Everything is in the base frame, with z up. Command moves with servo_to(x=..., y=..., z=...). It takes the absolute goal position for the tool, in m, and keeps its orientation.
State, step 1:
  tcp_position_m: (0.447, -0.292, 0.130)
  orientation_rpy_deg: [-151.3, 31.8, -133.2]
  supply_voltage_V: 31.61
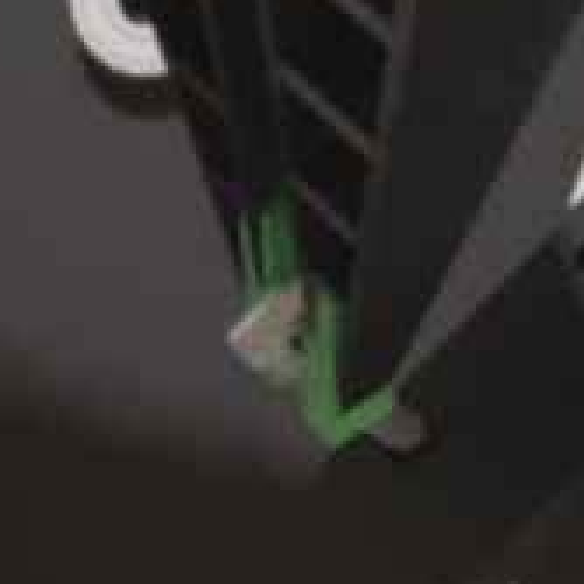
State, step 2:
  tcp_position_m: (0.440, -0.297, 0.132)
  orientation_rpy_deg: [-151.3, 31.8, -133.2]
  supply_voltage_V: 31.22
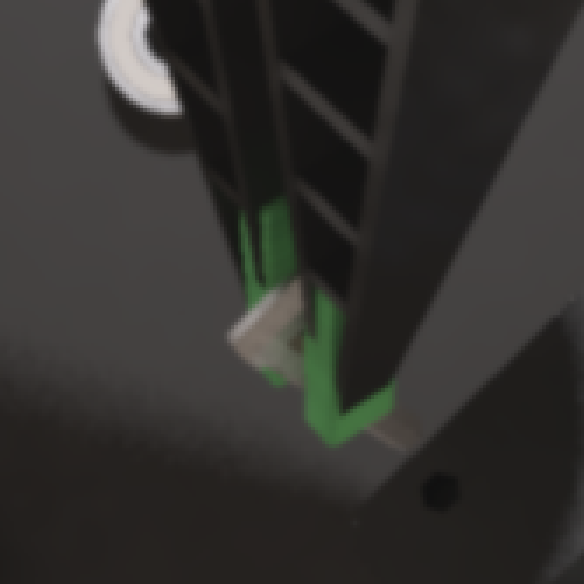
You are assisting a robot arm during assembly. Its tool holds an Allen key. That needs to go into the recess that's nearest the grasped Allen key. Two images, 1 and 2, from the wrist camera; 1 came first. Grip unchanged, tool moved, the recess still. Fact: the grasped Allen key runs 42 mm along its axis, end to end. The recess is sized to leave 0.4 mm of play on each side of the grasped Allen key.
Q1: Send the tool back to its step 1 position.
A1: servo_to(x=0.447, y=-0.292, z=0.130)

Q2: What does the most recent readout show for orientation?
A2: [-151.3, 31.8, -133.2]

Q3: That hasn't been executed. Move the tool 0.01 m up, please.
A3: servo_to(x=0.440, y=-0.297, z=0.142)
